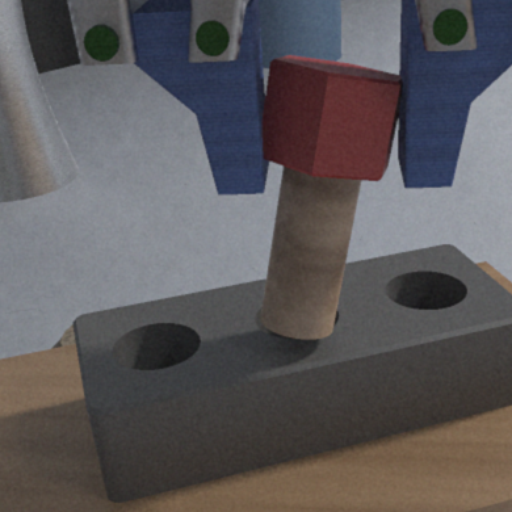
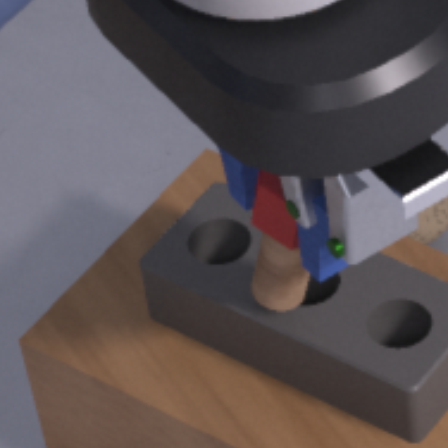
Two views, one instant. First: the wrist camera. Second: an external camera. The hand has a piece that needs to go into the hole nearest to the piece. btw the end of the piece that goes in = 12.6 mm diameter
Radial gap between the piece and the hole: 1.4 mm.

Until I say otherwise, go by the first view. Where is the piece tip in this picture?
(296, 323)

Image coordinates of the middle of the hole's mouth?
(296, 316)

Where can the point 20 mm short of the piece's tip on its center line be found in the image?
(316, 210)

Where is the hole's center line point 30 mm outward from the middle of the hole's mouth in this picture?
(288, 156)

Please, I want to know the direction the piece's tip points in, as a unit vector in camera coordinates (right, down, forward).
[-0.15, 0.90, 0.41]

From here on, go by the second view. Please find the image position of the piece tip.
(278, 289)

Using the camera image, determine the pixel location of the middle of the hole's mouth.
(307, 281)

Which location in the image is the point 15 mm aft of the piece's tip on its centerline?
(287, 248)

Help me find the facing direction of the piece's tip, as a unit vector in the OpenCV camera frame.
[-0.19, 0.56, 0.80]

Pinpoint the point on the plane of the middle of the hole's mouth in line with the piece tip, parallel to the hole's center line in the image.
(279, 299)

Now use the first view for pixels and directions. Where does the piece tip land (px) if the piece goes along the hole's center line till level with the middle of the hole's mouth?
(297, 341)

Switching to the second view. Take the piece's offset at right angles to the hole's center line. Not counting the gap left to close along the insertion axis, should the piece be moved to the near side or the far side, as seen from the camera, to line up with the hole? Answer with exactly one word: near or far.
far

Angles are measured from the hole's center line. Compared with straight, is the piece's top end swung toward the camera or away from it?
The top end is swung toward the camera.

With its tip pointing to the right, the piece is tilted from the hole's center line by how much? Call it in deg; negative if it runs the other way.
-13

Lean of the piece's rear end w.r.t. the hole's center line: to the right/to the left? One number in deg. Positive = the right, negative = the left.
13

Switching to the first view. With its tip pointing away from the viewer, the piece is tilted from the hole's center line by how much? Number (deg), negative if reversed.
-8

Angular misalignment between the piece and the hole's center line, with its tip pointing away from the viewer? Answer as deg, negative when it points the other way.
-8

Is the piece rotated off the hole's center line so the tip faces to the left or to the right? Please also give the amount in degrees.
left, 12°

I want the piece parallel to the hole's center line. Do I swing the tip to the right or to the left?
right
